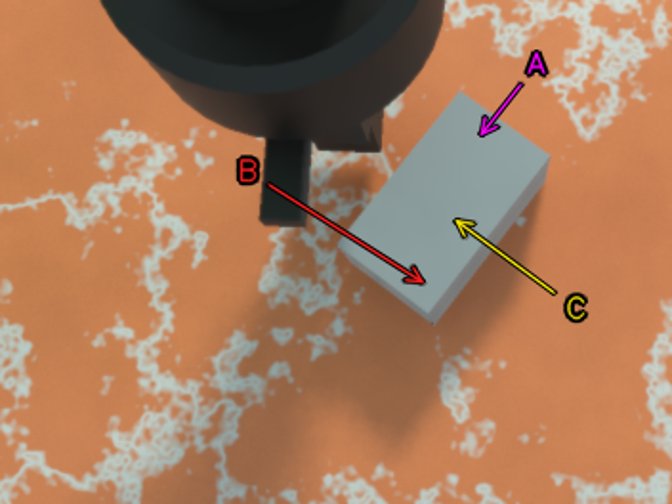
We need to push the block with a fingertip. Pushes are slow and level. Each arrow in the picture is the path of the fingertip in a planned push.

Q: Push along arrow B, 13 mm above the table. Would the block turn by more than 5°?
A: Yes
